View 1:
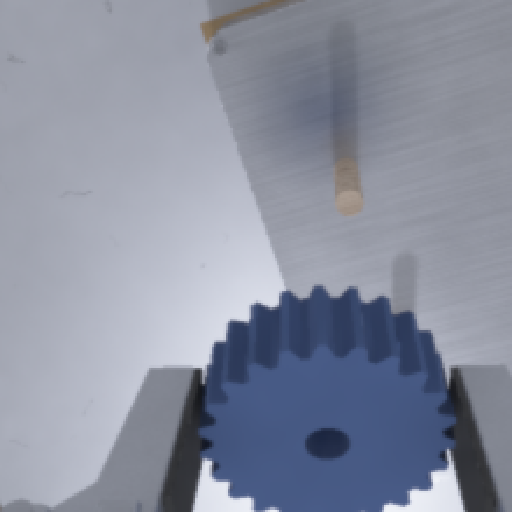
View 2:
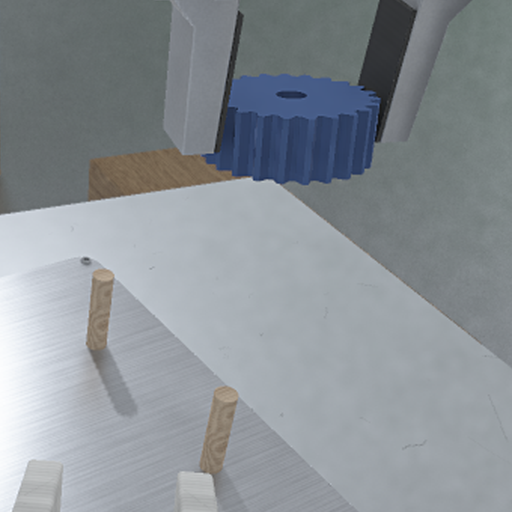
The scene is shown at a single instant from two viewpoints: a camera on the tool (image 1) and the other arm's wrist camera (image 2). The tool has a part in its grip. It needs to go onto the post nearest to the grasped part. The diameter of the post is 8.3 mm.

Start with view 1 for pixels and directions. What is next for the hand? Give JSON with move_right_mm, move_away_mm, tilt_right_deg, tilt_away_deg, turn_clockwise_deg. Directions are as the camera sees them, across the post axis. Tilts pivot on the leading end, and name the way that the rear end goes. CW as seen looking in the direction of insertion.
{"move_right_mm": 8.5, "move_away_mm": -9.2, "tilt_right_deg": -1, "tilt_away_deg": -11, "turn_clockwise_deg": 0}
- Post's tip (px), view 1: [349, 203]
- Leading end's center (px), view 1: [323, 380]
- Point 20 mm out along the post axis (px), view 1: [352, 228]
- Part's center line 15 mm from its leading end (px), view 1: [326, 432]
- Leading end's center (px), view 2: [285, 156]
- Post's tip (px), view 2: [226, 393]
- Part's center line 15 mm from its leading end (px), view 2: [290, 105]
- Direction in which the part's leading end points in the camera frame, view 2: [-0.01, 0.87, 0.49]
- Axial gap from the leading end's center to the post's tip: 83.0 mm
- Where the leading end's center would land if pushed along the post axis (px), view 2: [237, 373]
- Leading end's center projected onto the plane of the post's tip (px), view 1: [322, 233]
